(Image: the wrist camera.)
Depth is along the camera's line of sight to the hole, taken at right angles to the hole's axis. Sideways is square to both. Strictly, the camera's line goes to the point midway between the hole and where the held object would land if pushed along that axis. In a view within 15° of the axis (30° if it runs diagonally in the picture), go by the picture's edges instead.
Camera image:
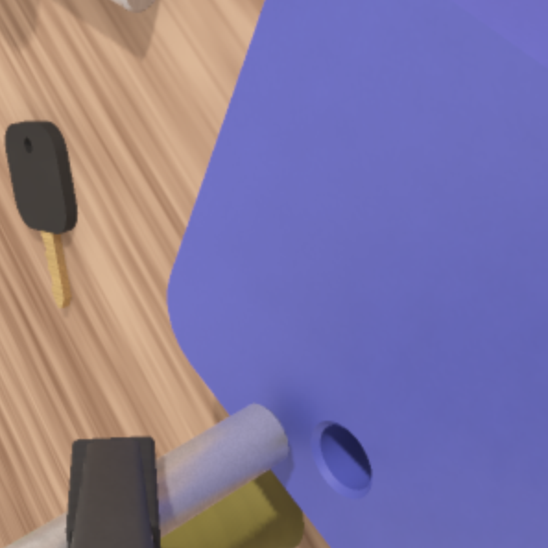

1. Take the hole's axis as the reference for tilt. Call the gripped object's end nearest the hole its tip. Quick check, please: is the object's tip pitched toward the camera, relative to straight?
Yes
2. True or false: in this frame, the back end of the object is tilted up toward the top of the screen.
False
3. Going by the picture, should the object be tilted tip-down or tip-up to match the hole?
tip-down
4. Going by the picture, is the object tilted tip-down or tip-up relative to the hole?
tip-up
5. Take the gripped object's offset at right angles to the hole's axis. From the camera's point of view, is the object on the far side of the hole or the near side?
The far side
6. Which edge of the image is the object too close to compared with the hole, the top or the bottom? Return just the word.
top
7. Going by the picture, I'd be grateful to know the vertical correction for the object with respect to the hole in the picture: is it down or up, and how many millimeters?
Down, 8 mm
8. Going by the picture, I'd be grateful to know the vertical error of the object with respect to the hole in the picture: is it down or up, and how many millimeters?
Up, 8 mm
